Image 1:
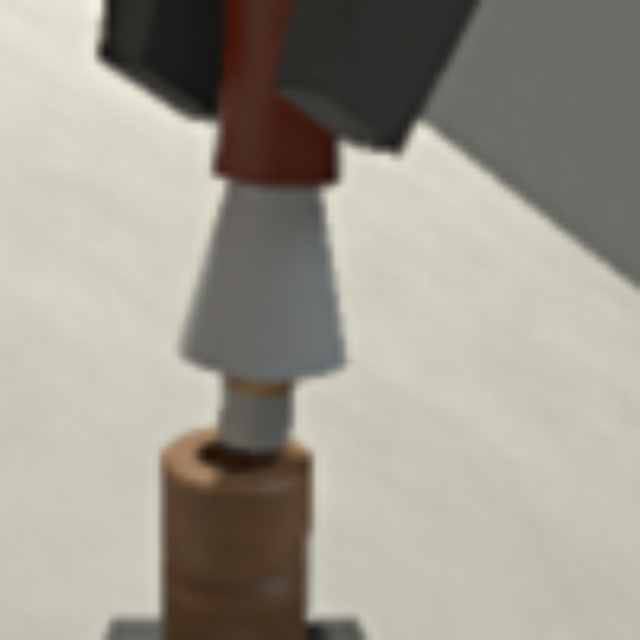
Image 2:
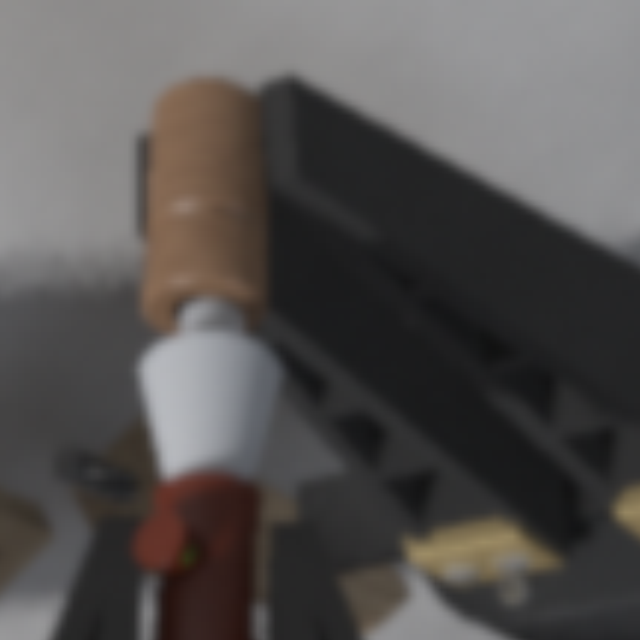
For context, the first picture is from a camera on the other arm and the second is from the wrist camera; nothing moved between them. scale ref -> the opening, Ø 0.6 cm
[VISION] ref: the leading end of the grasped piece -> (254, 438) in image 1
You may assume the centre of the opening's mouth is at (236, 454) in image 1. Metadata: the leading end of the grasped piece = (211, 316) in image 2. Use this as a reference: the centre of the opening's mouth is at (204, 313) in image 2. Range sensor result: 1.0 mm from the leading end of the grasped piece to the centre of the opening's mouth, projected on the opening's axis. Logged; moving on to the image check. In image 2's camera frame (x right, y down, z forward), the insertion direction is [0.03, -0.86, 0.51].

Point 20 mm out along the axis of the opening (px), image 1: (241, 178)
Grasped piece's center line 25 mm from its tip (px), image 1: (283, 79)
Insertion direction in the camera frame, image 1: [0.00, 0.91, 0.42]
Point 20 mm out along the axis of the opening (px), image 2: (198, 519)
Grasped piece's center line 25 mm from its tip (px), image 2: (206, 570)
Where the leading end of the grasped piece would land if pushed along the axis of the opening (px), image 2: (211, 306)
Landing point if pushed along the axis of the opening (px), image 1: (254, 451)
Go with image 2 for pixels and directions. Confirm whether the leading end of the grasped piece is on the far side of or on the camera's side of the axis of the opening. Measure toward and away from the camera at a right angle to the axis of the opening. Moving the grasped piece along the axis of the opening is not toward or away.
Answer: Camera's side
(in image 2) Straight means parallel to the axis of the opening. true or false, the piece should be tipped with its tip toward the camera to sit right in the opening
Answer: true
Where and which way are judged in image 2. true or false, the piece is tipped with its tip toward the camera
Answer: false
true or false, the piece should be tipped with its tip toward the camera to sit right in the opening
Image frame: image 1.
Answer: false
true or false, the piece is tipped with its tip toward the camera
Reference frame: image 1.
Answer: true
